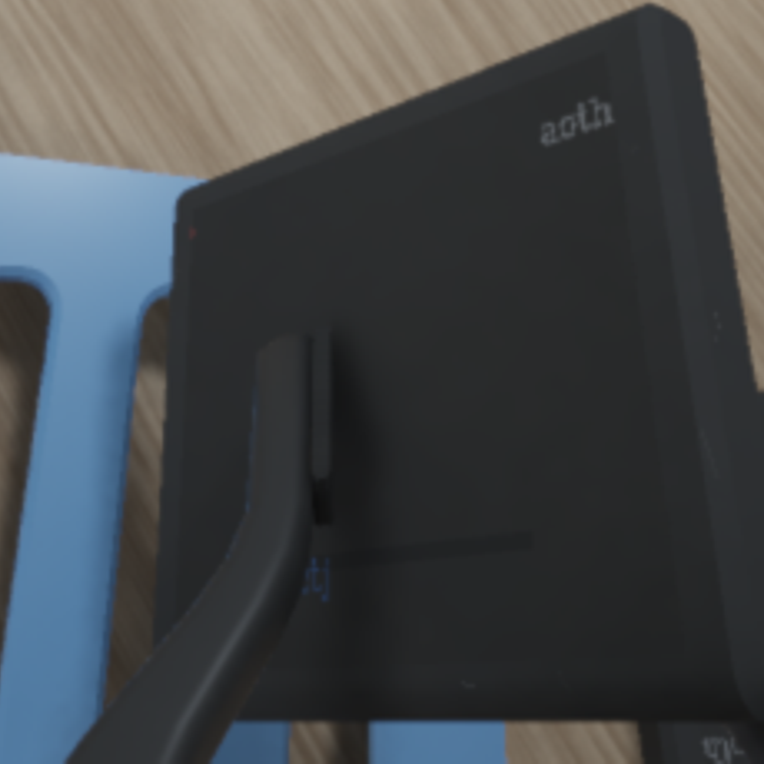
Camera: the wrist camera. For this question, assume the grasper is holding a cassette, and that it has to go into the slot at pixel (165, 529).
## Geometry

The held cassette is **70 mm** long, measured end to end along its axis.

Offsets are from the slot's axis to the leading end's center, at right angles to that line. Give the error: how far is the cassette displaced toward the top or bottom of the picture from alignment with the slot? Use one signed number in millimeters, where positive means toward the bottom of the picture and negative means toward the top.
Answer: -7.0 mm
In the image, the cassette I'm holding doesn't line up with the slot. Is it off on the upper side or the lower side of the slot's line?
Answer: upper
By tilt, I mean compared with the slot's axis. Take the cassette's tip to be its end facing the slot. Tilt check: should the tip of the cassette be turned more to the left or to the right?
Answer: right
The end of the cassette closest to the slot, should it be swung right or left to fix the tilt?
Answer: It should be swung right.
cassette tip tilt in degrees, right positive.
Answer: -22
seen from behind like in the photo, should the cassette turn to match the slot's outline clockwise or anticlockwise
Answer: clockwise
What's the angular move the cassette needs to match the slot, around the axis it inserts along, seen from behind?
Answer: 4 degrees clockwise
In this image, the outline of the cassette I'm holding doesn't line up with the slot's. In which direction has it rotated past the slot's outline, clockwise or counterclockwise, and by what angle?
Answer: Counterclockwise, 4°.
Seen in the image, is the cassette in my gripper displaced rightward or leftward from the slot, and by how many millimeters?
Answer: Leftward, 2.4 mm
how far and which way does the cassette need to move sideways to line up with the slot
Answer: 2.4 mm right
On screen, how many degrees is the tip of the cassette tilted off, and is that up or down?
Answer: 2°, up
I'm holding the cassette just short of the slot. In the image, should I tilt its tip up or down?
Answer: Down
